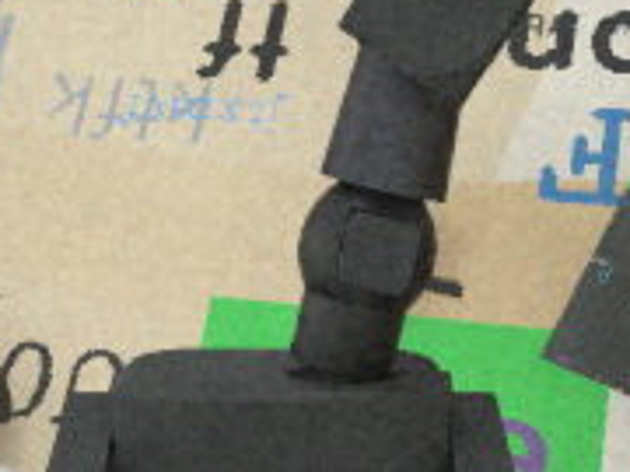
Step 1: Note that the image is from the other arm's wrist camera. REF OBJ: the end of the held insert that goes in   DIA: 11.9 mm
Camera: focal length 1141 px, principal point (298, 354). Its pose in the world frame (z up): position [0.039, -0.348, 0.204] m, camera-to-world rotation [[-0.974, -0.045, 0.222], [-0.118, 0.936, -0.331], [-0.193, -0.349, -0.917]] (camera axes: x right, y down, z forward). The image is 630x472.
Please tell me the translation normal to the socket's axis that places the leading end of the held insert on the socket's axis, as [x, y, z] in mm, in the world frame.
[0.1, -2.0, -3.3]
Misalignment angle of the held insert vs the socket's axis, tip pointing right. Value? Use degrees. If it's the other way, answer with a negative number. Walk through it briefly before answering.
Tip at (339, 365)
30 mm back along its center line: (402, 104)
If it were straight, that would be at (341, 97)
The difference has a component of 60.7 px right
At about 9.16 px/mm, that's 60.7 / 9.16 = 6.6 mm
Its rear end leans asin(6.6 / 30) = 13° that way, so its tip points left
Final answer: -13
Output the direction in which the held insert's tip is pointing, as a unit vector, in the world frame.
[0.22, 0.86, -0.47]
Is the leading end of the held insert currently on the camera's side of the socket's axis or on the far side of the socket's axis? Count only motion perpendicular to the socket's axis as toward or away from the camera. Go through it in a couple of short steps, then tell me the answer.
Tip at (339, 365), socket at (344, 370)
Gap along the axis ≈ 1.4 mm
Pushed straight in, it lands at (339, 377)
Its miss has a component of 7.0 px towards the camera
Scale that way ≈ 1.84 px/mm
Offset = 7.0 / 1.84 = 3.8 mm
Final answer: Camera's side
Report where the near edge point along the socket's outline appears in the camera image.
(344, 382)
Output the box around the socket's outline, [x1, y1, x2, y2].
[289, 359, 401, 382]
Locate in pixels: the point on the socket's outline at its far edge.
(344, 359)
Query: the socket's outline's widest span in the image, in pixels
112 px
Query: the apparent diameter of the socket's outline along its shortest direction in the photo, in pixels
24 px
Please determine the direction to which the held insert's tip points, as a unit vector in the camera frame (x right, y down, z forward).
[-0.22, 0.96, 0.20]
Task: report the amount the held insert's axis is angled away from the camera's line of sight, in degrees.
79°
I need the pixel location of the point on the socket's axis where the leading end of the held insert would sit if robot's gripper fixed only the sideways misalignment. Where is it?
(345, 359)
